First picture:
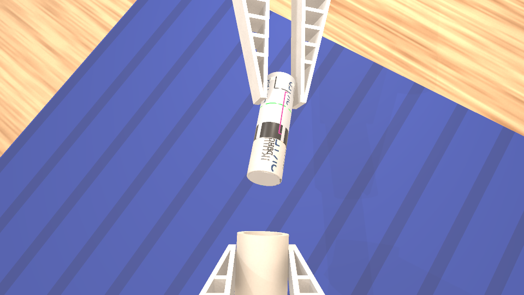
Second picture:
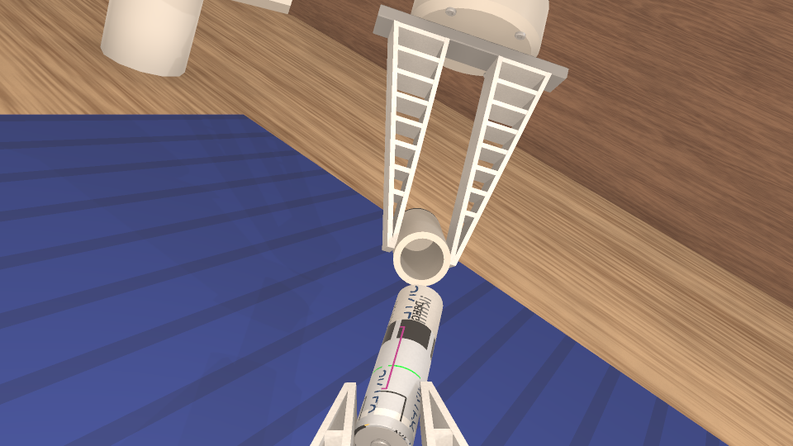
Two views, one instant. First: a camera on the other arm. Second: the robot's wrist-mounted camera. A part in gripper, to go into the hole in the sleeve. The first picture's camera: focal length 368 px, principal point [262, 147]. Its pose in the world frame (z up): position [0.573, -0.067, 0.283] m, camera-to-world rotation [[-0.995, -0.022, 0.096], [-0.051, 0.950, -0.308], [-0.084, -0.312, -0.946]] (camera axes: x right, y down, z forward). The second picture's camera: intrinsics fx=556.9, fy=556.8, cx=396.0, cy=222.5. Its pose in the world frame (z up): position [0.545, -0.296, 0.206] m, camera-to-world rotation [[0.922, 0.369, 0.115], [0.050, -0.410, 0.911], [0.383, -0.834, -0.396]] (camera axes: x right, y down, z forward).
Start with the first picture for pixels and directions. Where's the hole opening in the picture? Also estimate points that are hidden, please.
[263, 233]
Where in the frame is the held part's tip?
[264, 179]
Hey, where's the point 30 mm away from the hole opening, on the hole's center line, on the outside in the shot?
[265, 171]
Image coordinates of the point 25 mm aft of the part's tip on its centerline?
[271, 138]
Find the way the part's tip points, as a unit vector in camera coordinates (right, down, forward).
[-0.16, 0.86, -0.48]
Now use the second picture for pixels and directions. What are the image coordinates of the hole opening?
[421, 259]
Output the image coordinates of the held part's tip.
[419, 302]
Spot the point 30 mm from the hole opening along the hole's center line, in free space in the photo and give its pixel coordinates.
[426, 284]
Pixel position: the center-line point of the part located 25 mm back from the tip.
[407, 348]
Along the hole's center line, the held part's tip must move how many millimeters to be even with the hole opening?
26.6 mm
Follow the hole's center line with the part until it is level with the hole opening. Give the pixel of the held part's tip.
[416, 278]
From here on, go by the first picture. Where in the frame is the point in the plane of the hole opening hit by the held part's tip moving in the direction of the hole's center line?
[262, 231]
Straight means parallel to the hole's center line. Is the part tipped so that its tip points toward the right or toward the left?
Its tip points toward the left.
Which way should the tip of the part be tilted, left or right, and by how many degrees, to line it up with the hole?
Right, 7 degrees
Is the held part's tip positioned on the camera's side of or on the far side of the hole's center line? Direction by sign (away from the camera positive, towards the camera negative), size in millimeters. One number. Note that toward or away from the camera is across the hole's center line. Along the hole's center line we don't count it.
9.1
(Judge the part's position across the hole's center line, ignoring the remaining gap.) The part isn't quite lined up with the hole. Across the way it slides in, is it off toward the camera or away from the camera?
away
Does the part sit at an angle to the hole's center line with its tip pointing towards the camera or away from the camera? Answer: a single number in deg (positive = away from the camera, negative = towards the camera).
-22
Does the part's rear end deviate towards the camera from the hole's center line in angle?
no
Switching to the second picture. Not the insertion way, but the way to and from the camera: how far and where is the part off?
8.2 mm too far from the camera
